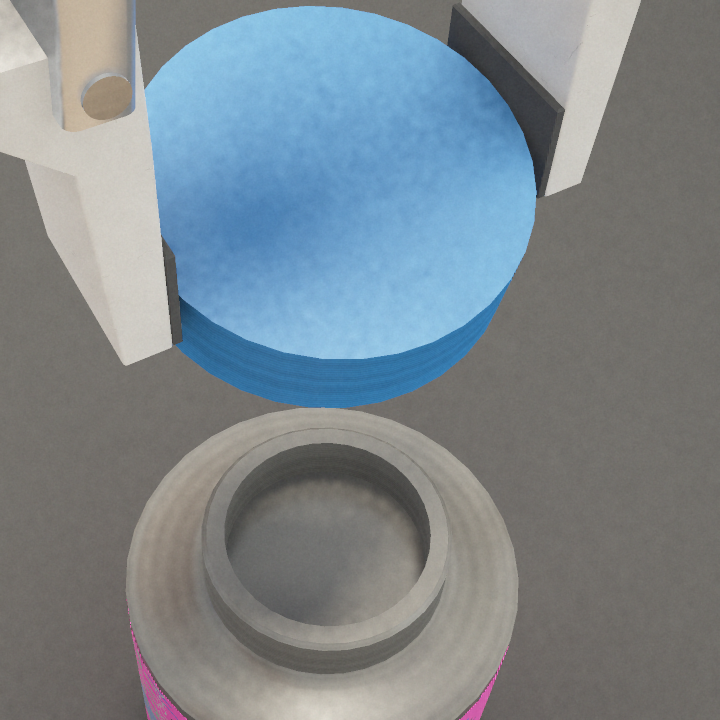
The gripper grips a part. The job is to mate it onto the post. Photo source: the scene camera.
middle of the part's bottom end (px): (320, 232)
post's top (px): (327, 530)
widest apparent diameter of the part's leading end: 383 px
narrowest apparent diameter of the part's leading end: 328 px
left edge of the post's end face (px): (207, 520)
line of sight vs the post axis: 29°
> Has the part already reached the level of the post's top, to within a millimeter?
no
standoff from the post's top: 67.9 mm
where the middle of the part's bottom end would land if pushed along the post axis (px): (304, 496)
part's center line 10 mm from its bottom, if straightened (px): (324, 177)
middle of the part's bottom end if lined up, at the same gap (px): (353, 271)
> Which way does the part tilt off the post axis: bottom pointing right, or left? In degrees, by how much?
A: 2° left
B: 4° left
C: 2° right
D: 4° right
B
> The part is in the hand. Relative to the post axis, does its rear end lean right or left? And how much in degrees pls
right, 4°
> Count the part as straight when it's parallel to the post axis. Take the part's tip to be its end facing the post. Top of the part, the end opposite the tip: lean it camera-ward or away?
Away
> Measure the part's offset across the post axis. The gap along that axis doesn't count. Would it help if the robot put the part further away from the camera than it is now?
No
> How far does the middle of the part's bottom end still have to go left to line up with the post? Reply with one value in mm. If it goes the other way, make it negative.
-4.6
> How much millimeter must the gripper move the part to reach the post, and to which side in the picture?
4.6 mm to the right
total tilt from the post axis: 12°
